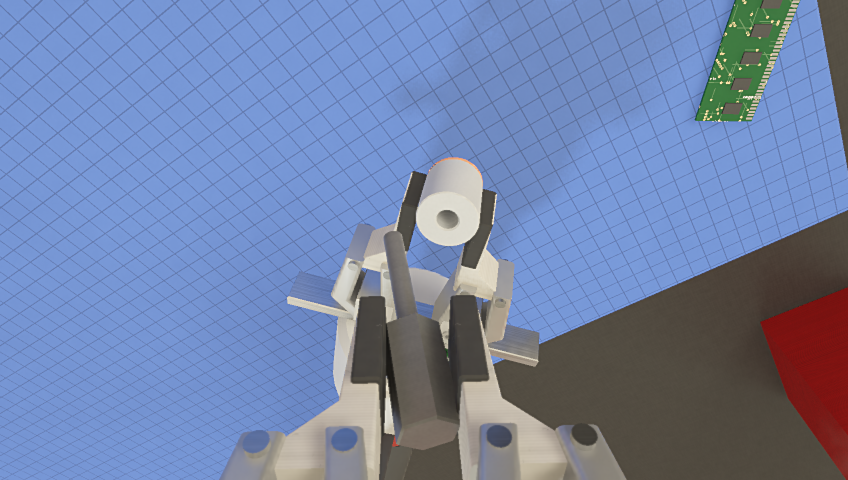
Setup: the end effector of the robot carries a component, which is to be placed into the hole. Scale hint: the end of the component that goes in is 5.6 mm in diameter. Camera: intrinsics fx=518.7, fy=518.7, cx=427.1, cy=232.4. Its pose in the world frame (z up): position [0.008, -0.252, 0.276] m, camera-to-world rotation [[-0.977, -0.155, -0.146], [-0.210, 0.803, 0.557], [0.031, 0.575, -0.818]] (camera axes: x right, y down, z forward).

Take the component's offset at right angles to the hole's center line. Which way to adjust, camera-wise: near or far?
Far.
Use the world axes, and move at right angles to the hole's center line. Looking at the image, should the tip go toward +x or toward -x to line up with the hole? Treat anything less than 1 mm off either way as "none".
-x
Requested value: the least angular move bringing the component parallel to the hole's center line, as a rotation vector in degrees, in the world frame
[7, 20, -1]
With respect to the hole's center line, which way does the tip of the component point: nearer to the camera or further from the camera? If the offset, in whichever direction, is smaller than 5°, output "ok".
Nearer
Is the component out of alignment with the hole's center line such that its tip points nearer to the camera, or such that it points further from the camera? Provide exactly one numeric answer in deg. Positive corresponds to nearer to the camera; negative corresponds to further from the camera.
+7
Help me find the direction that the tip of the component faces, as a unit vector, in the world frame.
[0.18, -0.12, -0.98]
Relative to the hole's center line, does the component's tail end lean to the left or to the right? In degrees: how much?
20° right
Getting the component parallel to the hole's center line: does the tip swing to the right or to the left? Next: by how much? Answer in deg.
20° right
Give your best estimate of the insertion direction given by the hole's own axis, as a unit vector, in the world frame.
[-0.17, -0.01, -0.99]
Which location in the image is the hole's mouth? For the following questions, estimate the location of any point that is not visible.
(447, 220)
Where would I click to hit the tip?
(392, 235)
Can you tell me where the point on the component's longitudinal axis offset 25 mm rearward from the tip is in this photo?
(404, 302)
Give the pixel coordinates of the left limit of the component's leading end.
(385, 235)
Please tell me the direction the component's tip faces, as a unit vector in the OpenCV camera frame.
[-0.18, -0.69, 0.70]
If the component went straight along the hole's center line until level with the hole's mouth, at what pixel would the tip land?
(406, 194)
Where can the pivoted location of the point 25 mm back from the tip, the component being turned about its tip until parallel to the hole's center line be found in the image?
(373, 290)
